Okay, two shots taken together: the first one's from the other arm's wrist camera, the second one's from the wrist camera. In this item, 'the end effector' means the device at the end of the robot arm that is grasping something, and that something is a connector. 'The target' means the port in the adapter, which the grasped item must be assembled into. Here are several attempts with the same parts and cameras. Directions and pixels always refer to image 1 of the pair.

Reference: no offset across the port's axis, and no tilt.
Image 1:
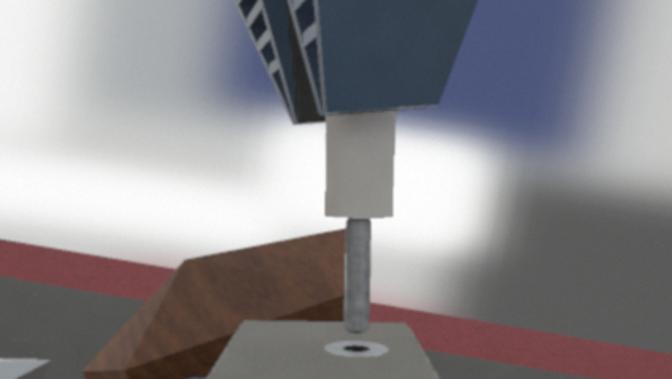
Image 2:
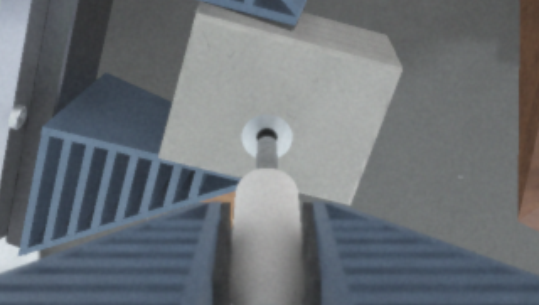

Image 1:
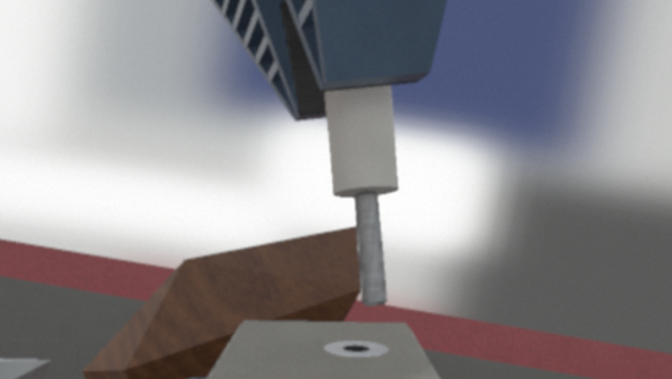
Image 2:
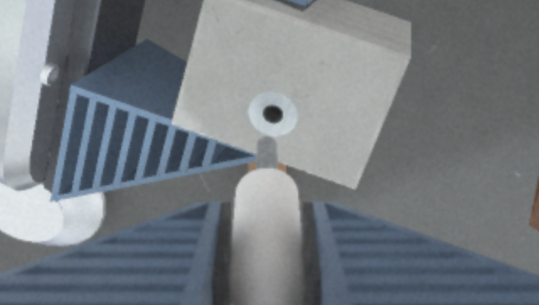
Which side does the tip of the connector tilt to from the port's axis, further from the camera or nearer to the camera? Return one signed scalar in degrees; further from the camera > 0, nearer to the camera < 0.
-10

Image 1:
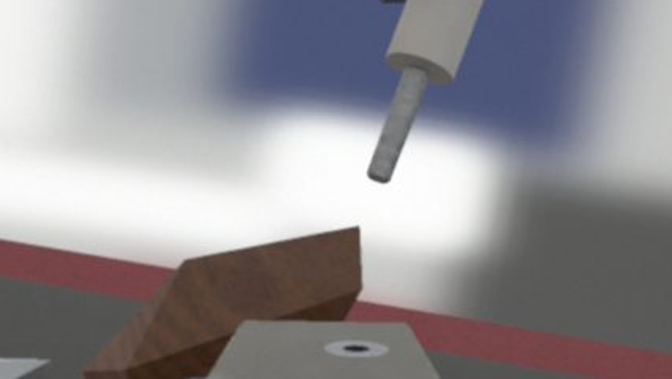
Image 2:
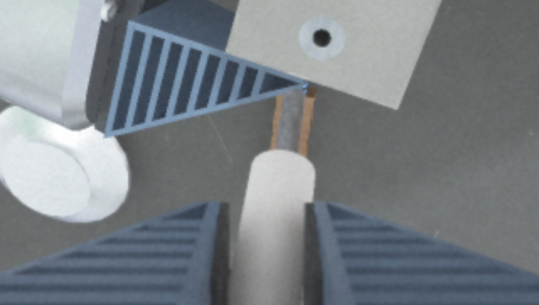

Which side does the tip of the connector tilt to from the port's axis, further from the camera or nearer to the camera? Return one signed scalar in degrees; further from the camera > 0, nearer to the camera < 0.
-8
